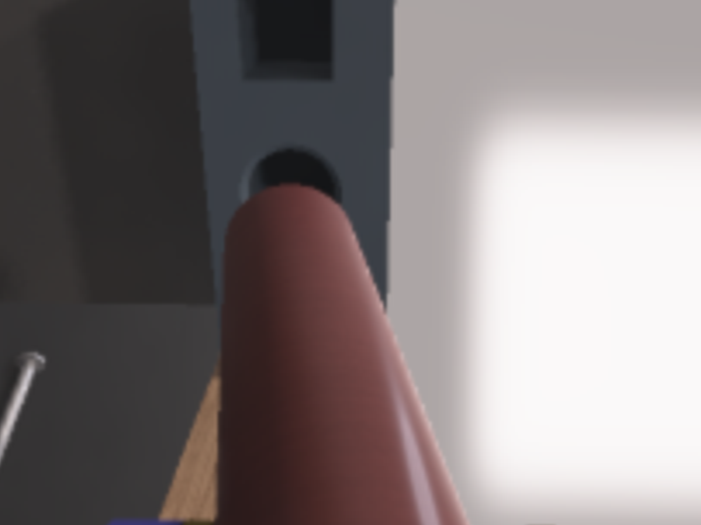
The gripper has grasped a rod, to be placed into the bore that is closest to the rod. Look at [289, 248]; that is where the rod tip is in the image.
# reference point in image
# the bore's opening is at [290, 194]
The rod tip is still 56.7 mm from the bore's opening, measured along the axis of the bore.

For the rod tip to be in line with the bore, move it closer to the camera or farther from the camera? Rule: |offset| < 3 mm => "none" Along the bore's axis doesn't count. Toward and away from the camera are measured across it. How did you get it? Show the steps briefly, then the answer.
Leading end at [289, 248], bore at [290, 194]
Gap along the axis ≈ 56.7 mm
Pushed straight in, it lands at [317, 150]
Its miss has a component of 50.8 px closer to the camera
Scale that way ≈ 4.68 px/mm
Offset = 50.8 / 4.68 = 10.9 mm
Answer: Farther

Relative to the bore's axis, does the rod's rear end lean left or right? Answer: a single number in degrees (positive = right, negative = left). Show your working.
Leading end at [289, 248]
50 mm back along its center line: [327, 465]
If it were straight, that would be at [228, 464]
The difference has a component of 95.2 px right
At about 12.05 px/mm, that's 95.2 / 12.05 = 7.9 mm
Its rear end leans asin(7.9 / 50) = 9° that way, so its leading end points left
Answer: 9

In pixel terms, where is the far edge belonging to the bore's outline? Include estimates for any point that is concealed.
[278, 234]

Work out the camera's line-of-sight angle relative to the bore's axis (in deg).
18

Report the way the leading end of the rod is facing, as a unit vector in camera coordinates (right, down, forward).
[-0.14, -0.46, 0.88]
